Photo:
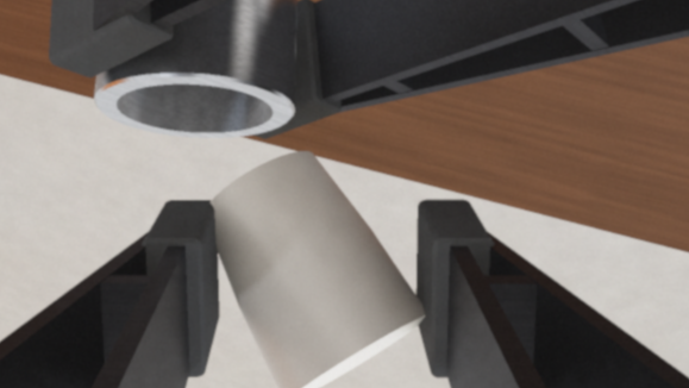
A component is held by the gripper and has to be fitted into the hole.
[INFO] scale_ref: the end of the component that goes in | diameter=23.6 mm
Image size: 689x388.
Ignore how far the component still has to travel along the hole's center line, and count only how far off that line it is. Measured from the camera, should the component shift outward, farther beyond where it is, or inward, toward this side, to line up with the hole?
Inward

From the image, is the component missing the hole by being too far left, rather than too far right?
No

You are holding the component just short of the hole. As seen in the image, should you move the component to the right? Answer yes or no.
No

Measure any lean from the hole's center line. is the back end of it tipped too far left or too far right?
right

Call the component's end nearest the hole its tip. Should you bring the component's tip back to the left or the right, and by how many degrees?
The right, 30°

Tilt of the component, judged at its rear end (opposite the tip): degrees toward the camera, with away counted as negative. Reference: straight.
8°

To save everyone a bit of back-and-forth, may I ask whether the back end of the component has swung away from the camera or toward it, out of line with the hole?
Toward

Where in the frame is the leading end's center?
x=260, y=187

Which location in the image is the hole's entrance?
x=195, y=110

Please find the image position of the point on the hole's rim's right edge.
x=272, y=114

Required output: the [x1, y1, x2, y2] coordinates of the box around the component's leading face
[204, 151, 314, 221]

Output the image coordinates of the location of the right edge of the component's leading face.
x=314, y=160

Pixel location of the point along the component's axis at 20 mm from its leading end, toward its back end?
x=322, y=297

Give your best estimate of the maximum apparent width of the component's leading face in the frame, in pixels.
126 px

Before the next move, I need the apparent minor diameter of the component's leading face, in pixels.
36 px

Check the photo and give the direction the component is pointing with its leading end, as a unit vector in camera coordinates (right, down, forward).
[-0.49, -0.79, 0.37]

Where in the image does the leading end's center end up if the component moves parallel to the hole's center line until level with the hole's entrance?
x=262, y=125

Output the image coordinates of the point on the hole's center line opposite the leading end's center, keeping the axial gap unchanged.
x=191, y=175
